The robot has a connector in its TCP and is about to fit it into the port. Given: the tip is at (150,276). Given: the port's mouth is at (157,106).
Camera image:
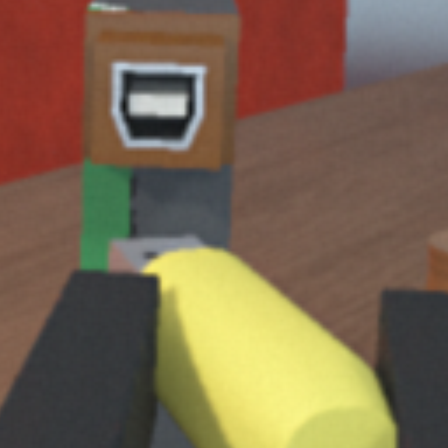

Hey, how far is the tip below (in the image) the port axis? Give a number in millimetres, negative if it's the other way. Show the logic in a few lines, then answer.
Tip at (150,276), port at (157,106)
Gap along the axis ≈ 34.1 mm
Pushed straight in, it lands at (158,194)
Its miss has a component of 88.4 px down in the image
Scale that way ≈ 8.68 px/mm
Offset = 88.4 / 8.68 = 10.2 mm
Final answer: +10.2
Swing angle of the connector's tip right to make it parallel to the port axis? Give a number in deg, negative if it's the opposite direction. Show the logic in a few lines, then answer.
Tip at (150,276)
30 mm back along its center line: (266,397)
If it were straight, that would be at (139,392)
The difference has a component of 127.7 px right
At about 14.06 px/mm, that's 127.7 / 14.06 = 9.1 mm
Its tail end leans asin(9.1 / 30) = 18° that way, so its tip points left
Final answer: +18
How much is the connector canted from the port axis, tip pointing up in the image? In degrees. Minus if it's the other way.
+1
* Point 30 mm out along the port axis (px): (150,157)
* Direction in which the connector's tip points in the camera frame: [-0.27, -0.15, 0.95]
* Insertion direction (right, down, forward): [0.03, -0.13, 0.99]
